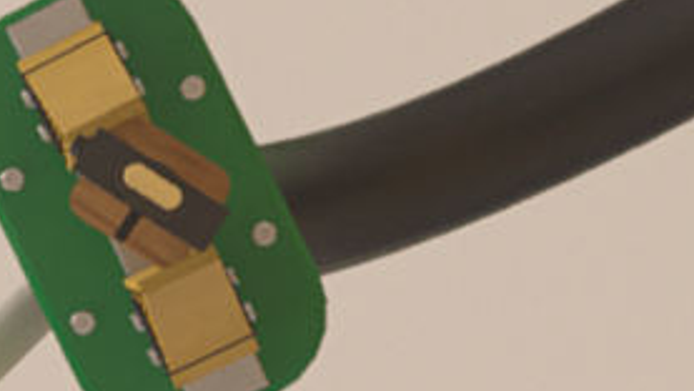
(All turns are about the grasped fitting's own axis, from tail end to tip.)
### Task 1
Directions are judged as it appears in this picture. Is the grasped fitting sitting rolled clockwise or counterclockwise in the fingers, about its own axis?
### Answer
counterclockwise
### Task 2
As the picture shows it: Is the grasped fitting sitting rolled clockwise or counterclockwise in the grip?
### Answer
counterclockwise
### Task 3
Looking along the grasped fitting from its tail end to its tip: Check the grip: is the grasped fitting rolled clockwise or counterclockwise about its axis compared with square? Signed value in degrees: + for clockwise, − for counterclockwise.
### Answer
+30
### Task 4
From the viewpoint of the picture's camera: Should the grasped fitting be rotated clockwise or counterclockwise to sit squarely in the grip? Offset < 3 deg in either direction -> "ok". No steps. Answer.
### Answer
clockwise
